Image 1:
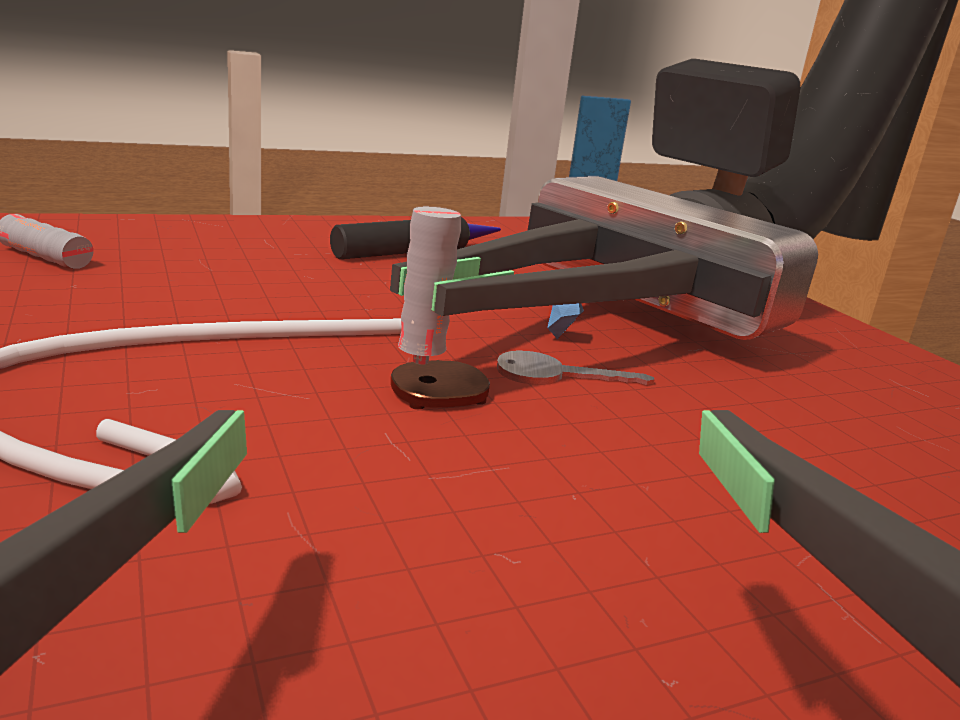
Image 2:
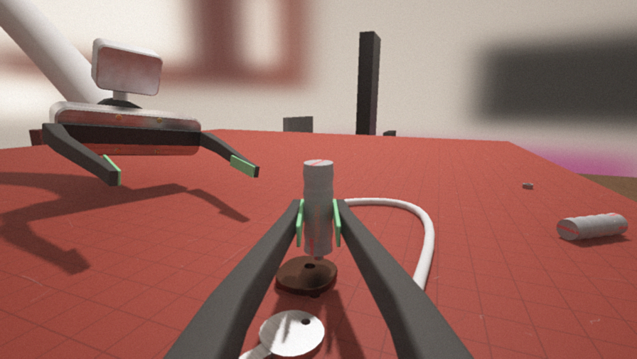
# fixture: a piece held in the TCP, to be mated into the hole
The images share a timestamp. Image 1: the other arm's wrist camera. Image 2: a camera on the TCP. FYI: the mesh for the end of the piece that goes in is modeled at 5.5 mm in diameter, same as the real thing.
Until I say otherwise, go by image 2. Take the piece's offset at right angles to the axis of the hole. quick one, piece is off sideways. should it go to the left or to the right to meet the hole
to the left
